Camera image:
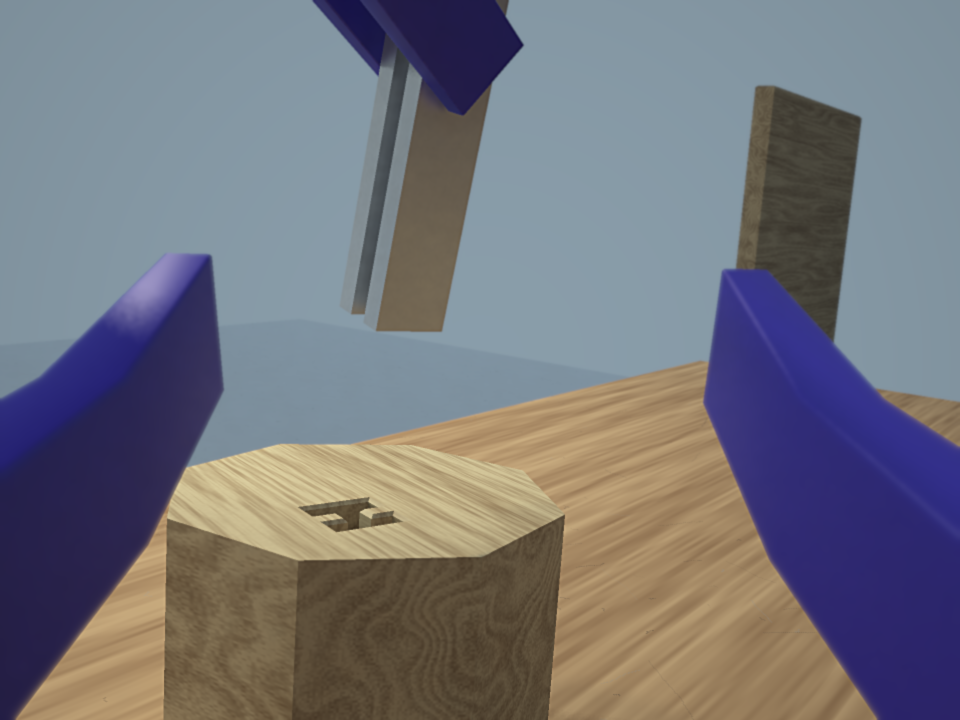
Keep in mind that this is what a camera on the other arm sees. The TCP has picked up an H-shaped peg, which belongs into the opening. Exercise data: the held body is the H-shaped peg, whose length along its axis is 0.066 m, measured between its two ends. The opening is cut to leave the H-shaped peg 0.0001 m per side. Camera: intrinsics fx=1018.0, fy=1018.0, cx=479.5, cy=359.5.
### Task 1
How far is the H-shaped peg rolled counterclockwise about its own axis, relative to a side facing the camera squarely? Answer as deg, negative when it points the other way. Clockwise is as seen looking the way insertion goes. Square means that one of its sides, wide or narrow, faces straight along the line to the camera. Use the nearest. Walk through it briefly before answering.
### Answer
Across its lower end, its midline runs from [357, 318] to [422, 319]
Square to the camera, that would run from [352, 311] to [427, 326]
So it's rolled about 33° counterclockwise
Answer: 33
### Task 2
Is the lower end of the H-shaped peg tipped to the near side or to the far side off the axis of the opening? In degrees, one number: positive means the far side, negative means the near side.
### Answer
8
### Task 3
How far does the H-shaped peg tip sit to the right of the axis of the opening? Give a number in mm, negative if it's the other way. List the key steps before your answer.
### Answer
Lower end at [390, 319], opening at [354, 513]
Gap along the axis ≈ 35.0 mm
Pushed straight in, it lands at [380, 510]
Its miss has a component of 26.0 px right
Scale that way ≈ 5.59 px/mm
Offset = 26.0 / 5.59 = 4.7 mm
Answer: 4.7
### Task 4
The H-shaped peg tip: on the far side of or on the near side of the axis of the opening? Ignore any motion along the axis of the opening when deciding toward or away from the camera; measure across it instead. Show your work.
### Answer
Lower end at [390, 319], opening at [354, 513]
Gap along the axis ≈ 35.0 mm
Pushed straight in, it lands at [380, 510]
Its miss has a component of 4.1 px to the far side
Scale that way ≈ 1.76 px/mm
Offset = 4.1 / 1.76 = 2.3 mm
Answer: Far side
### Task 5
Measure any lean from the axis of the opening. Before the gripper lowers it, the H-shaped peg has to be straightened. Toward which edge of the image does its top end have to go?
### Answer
Left
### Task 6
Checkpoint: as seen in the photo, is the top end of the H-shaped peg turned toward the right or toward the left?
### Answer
right
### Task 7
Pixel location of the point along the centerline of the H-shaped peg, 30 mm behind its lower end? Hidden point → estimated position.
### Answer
[422, 149]
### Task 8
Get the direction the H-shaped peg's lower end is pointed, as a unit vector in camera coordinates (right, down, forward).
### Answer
[-0.20, 0.94, 0.29]
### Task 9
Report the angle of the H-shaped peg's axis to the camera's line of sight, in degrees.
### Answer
74°
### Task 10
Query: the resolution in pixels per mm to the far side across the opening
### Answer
1.8
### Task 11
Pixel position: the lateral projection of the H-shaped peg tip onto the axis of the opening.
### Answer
[363, 319]
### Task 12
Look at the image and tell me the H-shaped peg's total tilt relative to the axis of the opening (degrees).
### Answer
11°
